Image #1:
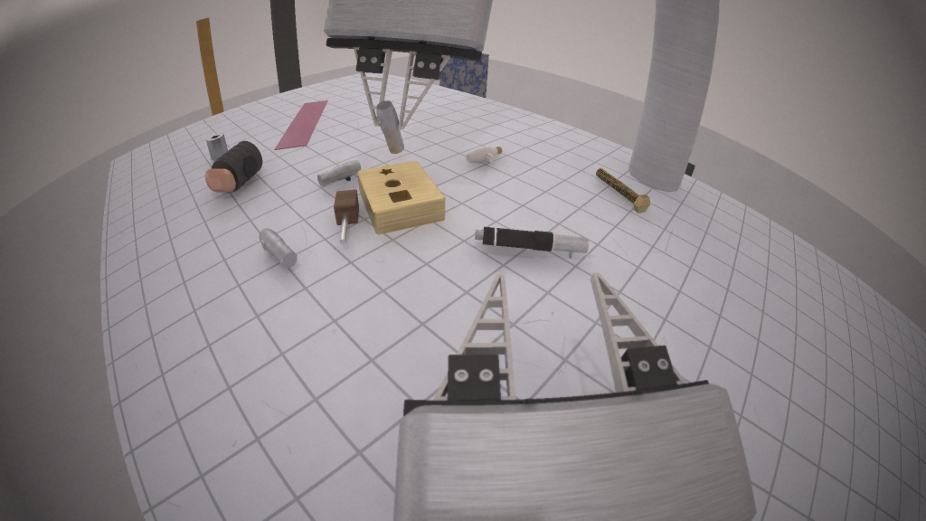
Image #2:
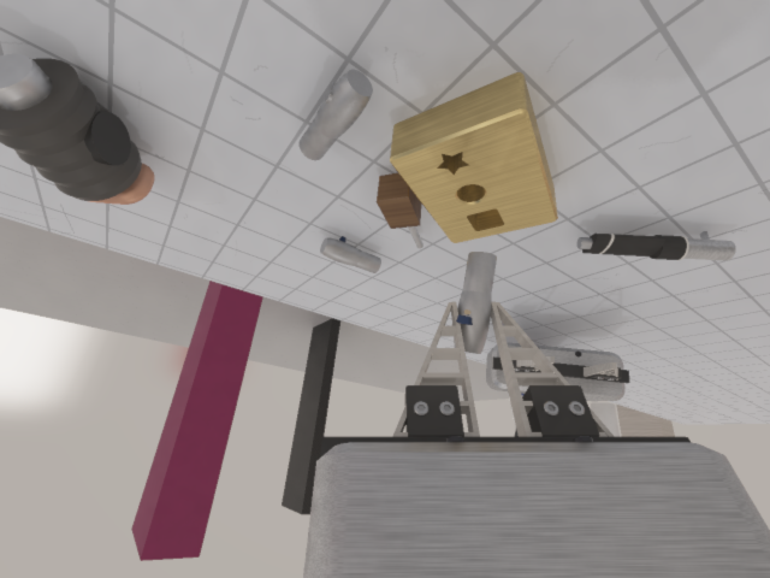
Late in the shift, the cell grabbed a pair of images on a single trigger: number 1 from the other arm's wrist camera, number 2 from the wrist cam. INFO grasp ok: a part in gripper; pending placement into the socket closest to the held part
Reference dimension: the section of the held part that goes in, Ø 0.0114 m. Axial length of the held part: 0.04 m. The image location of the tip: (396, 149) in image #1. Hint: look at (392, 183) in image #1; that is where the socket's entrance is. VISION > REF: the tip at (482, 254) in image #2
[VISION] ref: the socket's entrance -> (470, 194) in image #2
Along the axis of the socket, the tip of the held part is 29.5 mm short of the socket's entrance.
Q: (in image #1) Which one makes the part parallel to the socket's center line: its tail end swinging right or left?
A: Right

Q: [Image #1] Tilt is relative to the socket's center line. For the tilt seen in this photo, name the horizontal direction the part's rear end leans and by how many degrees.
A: Left, 11°

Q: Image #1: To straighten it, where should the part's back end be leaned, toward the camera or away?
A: It should be leaned away from the camera.

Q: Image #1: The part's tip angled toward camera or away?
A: away

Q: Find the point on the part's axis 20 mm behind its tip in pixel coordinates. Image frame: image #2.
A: (475, 303)

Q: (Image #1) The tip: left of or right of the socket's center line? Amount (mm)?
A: 4 mm right

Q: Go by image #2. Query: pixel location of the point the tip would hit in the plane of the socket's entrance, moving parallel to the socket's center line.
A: (481, 196)

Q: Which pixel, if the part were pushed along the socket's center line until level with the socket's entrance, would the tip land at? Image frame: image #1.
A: (398, 184)

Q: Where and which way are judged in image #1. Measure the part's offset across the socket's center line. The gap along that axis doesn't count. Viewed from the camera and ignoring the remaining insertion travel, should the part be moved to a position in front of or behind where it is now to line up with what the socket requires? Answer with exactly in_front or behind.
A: behind

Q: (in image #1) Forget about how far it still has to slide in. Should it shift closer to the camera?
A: No

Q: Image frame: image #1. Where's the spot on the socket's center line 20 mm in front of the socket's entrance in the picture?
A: (391, 159)

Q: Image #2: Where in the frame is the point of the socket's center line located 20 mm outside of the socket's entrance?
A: (471, 233)

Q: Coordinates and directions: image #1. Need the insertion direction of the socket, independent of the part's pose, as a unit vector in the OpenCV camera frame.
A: [-0.05, 0.76, 0.65]
